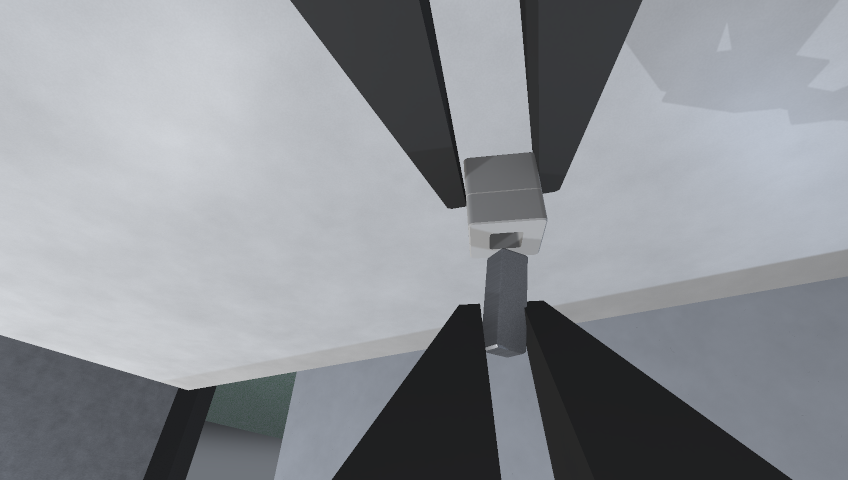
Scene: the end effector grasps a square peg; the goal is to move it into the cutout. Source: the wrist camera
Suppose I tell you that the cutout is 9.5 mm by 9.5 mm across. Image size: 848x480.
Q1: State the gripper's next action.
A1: Swing the square peg's back end 8.6° right, pivoting on its tip. Twist it 29.3° counterclockwise, as seen from its back end. Move the square peg 3.0 mm towards the camera. Then push it straight in.
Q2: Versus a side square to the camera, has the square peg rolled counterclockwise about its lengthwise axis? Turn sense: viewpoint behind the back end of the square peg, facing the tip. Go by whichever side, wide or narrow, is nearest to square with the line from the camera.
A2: No
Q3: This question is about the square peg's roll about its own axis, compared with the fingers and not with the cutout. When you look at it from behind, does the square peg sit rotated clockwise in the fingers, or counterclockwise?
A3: clockwise
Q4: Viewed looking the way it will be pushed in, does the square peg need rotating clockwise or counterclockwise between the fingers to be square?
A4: counterclockwise
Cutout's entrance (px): (505, 240)
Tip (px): (507, 256)
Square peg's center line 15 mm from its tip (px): (504, 304)
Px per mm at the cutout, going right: 3.5
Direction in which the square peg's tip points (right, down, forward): [0.14, -0.87, 0.47]
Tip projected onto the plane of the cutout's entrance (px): (505, 245)
